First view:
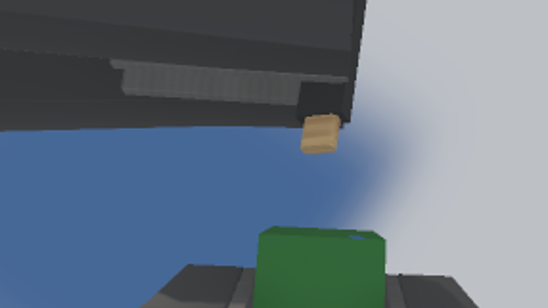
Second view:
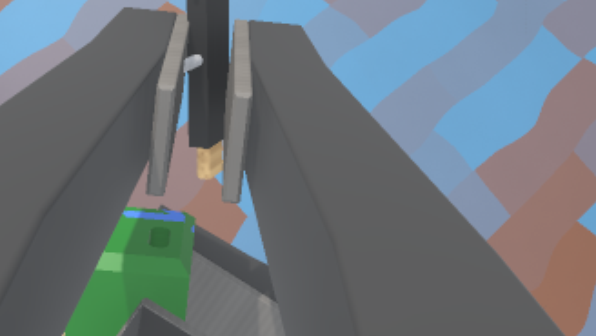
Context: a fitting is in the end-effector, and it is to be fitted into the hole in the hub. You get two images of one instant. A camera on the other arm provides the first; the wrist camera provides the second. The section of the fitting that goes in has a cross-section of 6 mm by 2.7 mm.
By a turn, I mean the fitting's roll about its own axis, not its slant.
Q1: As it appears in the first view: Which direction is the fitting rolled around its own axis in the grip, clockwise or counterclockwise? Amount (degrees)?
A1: counterclockwise, 26 degrees
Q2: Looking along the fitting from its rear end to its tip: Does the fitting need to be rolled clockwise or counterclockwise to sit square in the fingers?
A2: counterclockwise
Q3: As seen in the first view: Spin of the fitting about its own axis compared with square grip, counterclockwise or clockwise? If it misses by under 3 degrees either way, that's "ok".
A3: counterclockwise
